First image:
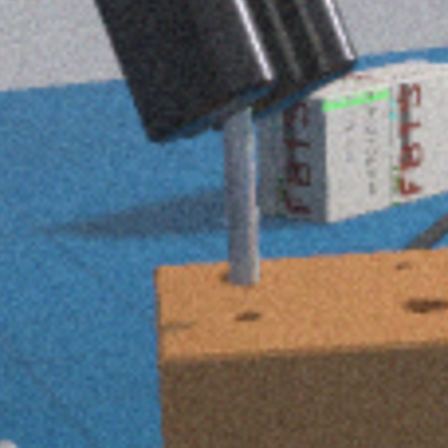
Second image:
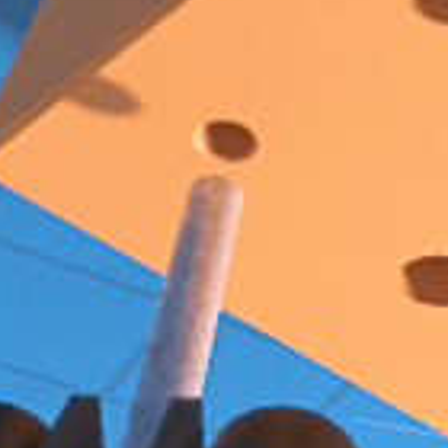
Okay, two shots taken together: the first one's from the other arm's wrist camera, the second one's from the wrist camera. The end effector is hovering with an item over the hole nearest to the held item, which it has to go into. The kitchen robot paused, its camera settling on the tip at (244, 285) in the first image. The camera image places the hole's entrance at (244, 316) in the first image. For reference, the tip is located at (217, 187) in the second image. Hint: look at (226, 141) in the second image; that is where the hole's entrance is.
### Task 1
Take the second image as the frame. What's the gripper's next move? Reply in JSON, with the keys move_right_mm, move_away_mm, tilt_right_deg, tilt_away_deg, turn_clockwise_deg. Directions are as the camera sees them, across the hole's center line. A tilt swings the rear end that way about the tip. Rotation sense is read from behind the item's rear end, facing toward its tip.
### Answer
{"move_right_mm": -0.2, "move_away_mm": -0.2, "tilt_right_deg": 0, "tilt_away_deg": 0, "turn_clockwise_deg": 0}
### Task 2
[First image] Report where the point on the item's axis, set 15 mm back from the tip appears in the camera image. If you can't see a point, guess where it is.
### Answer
(240, 186)
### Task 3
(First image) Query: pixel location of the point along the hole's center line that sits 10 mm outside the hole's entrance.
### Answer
(241, 251)
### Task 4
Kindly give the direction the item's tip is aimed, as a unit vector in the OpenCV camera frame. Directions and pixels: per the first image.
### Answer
[0.06, 0.94, 0.32]
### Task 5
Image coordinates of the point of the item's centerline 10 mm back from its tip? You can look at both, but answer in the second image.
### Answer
(192, 290)
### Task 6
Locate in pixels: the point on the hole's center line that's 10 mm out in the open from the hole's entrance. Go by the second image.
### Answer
(203, 236)
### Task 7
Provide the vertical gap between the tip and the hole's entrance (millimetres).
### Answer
4.8 mm
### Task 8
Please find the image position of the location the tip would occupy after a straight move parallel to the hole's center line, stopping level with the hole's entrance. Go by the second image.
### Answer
(227, 143)
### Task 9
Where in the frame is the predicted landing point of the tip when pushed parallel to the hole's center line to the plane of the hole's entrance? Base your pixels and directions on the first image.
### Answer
(246, 316)
